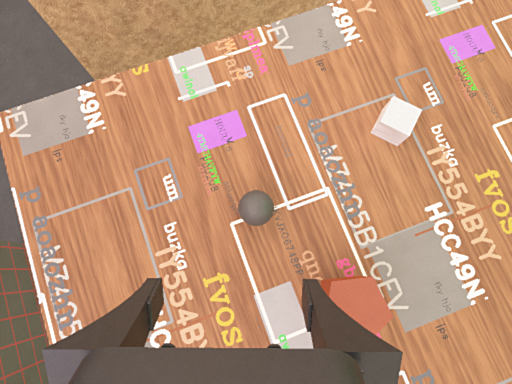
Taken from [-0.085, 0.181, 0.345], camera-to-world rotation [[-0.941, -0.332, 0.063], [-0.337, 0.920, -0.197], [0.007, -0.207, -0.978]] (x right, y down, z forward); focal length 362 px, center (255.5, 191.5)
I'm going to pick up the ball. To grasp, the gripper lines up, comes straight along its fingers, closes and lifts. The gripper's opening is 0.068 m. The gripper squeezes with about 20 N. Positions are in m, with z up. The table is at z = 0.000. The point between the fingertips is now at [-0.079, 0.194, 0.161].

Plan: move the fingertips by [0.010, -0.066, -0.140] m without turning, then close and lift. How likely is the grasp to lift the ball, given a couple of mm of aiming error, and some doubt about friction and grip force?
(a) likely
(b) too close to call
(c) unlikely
a
